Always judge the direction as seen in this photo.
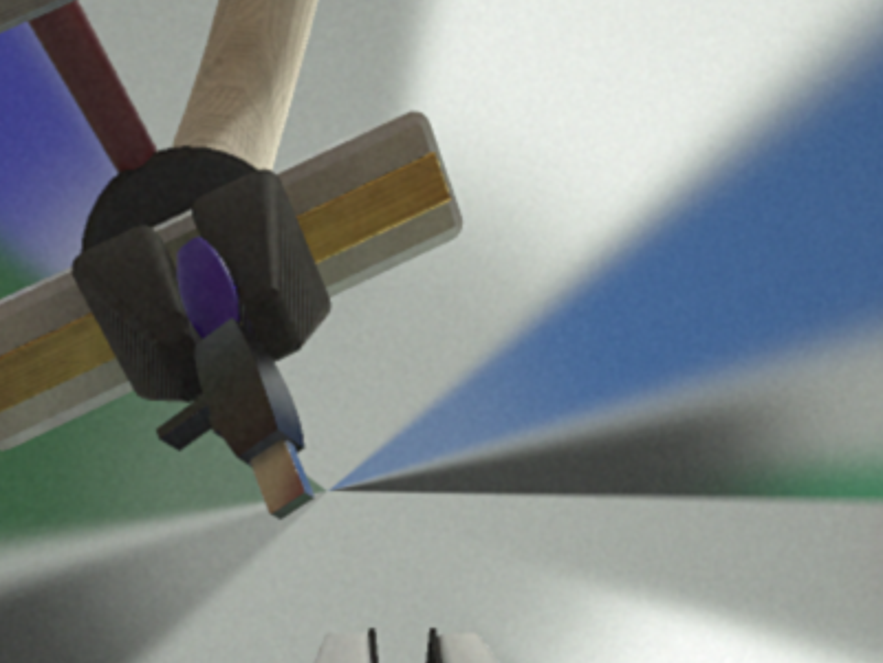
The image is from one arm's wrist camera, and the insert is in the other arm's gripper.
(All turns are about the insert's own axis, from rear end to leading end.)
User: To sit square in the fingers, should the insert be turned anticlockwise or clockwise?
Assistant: clockwise
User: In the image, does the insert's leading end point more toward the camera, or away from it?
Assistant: toward
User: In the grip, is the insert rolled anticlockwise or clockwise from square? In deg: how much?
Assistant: 18° anticlockwise
